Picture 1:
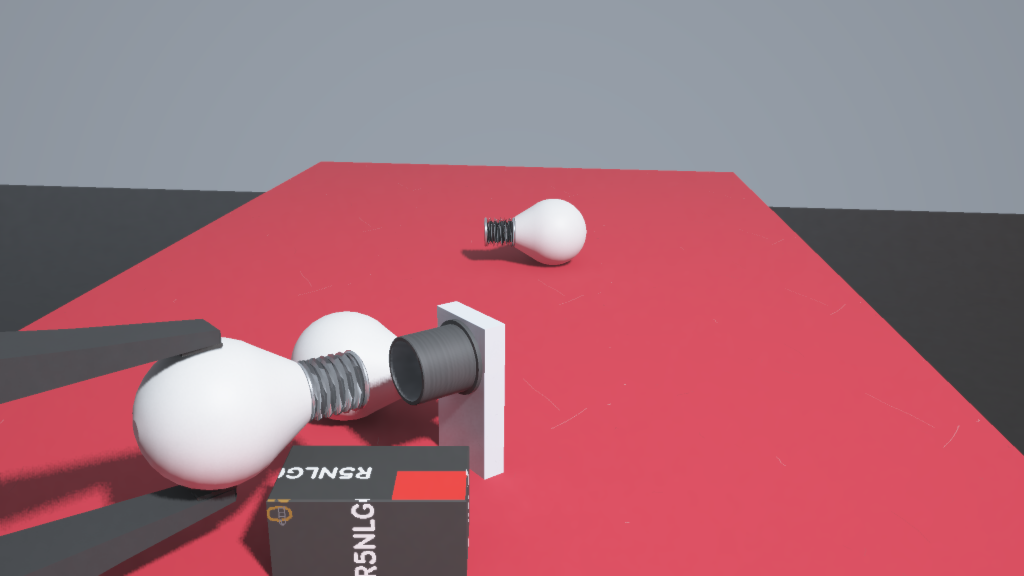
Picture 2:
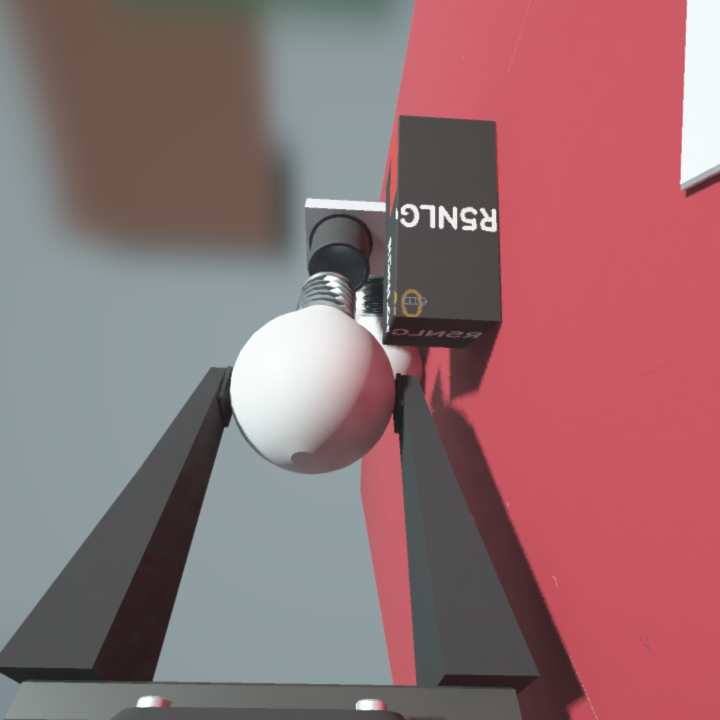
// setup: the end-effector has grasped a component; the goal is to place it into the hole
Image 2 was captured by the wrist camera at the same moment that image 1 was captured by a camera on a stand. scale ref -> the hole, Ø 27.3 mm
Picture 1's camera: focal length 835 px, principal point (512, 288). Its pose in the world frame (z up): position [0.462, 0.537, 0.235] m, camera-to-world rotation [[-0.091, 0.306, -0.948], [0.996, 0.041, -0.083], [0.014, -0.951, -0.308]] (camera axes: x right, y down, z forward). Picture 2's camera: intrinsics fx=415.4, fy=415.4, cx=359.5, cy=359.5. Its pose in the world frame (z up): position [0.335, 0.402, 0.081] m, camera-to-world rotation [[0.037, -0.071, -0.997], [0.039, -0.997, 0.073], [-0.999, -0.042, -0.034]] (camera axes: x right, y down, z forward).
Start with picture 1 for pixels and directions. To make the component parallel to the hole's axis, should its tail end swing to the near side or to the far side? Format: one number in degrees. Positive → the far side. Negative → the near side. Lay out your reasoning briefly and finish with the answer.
If it were straight, the component would be seen about 66° from end-on
It's seen about 66° from end-on
Its tail end leans 66 - 66 = 0°
Answer: 0
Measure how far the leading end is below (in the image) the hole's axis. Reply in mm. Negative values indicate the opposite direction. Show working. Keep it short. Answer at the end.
Leading end at (356, 379), hole at (405, 371)
Gap along the axis ≈ 25.1 mm
Pushed straight in, it lands at (408, 365)
Its miss has a component of 5.0 px toward the top of the picture
Scale that way ≈ 2.28 px/mm
Offset = 5.0 / 2.28 = 2.2 mm
Answer: -2.2
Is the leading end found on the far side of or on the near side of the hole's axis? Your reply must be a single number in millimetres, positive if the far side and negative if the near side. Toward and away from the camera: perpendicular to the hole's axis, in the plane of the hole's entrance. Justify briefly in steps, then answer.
Picture 1: leading end at (356, 379), hole at (405, 371)
Picture 2: leading end at (329, 294), hole at (338, 270)
Let g be the gap along the axis, d the offset away from picture 1's camera, and s the offset downward in picture 1
s ≈ -2.2 mm
In picture 1 it looks 20.7 mm out along the axis: 0.89 g + 0.46 d = 20.7
In picture 2 it looks -3.7 mm across the axis (right is positive): 0.49 d + 0.87 s = -3.7
Solving: g = 25.1 mm, d = -3.6 mm
Answer: -3.6
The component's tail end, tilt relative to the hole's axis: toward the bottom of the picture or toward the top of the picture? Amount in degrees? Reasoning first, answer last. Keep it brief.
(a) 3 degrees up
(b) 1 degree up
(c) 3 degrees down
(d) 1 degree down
Leading end at (356, 379)
50 mm back along its center line: (239, 406)
If it were straight, that would be at (239, 410)
The difference has a component of 3.5 px toward the top of the picture
At about 2.6 px/mm, that's 3.5 / 2.6 = 1.3 mm
Its tail end leans asin(1.3 / 50) = 1° that way, so its leading end points toward the bottom of the picture
Answer: b
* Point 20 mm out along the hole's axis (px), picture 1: (365, 382)
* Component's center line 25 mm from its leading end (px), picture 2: (323, 329)
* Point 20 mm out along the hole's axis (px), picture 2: (337, 292)
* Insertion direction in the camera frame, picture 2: [0.00, -0.68, 0.73]
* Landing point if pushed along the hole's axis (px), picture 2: (331, 266)
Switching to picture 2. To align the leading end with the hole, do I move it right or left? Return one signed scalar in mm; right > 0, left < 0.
3.7
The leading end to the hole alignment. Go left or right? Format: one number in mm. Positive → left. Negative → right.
-3.7
